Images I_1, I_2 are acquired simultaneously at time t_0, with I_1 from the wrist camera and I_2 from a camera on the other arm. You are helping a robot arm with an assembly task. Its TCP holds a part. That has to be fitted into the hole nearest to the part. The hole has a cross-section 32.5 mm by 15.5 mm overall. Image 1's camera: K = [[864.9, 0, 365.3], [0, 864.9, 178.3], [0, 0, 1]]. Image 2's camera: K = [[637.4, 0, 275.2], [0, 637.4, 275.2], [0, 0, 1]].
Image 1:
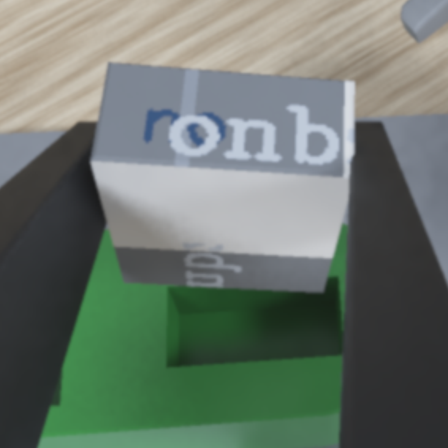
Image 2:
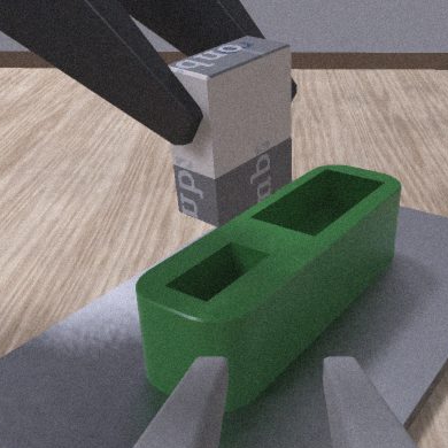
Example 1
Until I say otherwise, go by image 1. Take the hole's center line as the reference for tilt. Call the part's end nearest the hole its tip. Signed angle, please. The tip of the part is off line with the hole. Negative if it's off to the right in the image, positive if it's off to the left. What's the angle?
5.1°
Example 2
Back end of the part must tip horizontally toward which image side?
Left
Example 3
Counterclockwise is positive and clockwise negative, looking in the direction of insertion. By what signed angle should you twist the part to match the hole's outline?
+5.0°
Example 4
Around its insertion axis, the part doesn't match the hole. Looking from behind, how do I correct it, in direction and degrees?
Counter-clockwise by 5.0°
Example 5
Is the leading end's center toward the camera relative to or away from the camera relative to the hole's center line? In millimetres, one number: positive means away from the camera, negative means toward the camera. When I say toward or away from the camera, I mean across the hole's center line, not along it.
6
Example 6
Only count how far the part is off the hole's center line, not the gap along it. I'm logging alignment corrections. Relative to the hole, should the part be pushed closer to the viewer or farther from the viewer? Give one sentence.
It should be pushed closer to the viewer.
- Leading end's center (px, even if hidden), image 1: [228, 247]
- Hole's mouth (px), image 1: [255, 320]
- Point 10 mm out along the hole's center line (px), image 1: [251, 303]
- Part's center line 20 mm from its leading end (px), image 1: [228, 190]
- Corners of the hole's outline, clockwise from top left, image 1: [167, 286], [338, 276], [345, 355], [165, 367]
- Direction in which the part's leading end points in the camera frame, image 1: [-0.14, 0.48, 0.87]
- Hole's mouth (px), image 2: [219, 269]
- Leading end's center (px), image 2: [237, 197]
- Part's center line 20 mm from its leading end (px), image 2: [233, 130]
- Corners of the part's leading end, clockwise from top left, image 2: [181, 212], [253, 171], [289, 183], [219, 228]
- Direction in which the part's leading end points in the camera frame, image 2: [0.02, 0.81, 0.58]
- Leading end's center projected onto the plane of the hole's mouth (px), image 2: [239, 270]
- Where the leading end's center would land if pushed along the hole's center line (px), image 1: [238, 295]
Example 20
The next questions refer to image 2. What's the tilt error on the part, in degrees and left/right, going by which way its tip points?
1.7° right
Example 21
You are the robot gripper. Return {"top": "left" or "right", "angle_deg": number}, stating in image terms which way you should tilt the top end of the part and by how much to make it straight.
{"top": "right", "angle_deg": 1.7}
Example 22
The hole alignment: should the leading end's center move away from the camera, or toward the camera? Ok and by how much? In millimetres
1 mm away
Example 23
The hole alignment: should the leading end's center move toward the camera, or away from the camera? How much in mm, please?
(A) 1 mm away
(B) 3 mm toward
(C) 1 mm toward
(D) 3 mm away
A
